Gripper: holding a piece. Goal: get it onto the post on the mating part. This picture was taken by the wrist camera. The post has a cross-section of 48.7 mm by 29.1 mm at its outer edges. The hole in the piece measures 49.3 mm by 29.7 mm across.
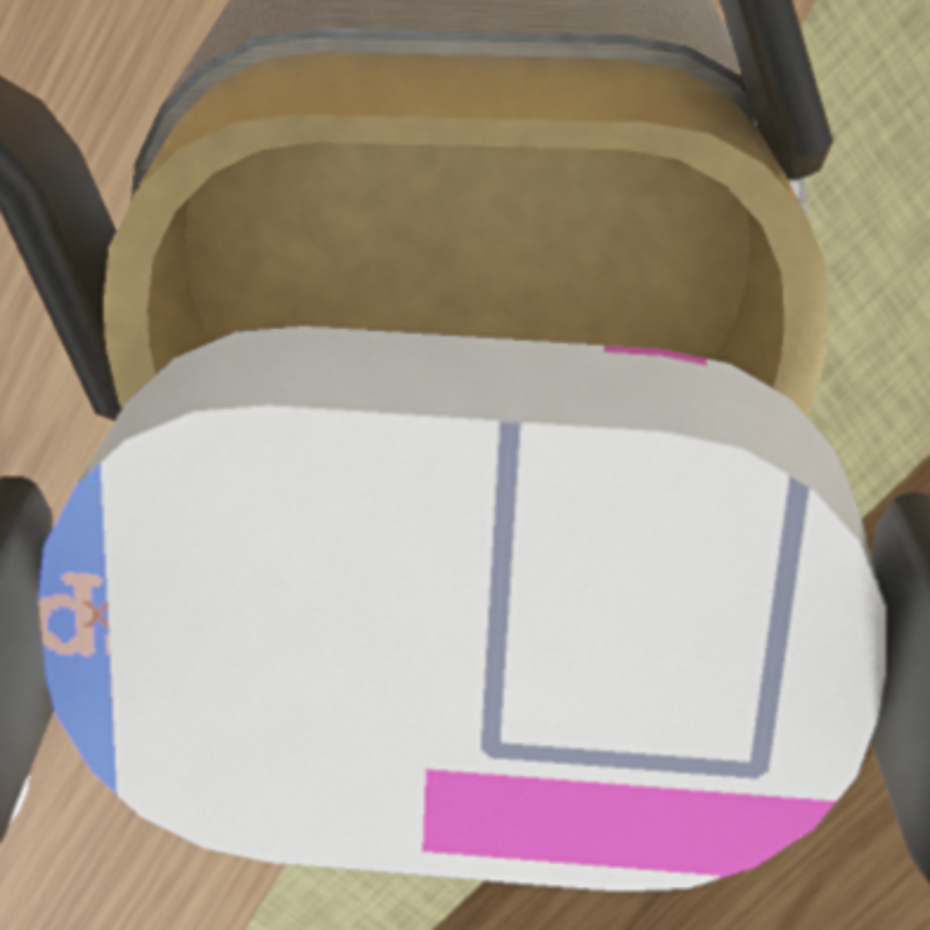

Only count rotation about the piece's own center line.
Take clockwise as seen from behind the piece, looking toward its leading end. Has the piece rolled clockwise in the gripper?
Yes
